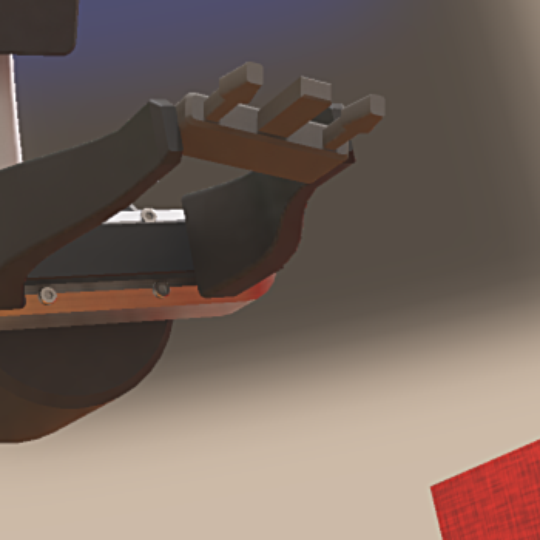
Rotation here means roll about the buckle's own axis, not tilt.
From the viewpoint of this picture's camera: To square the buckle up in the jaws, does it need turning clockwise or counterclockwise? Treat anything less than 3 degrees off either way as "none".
Counterclockwise
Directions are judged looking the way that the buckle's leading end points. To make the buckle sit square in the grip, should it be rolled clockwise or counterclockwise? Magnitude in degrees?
Clockwise, 12.7 degrees
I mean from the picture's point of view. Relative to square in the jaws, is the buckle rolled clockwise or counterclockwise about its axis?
Clockwise
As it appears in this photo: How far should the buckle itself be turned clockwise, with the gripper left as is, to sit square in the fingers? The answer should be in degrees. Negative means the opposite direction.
-12.7
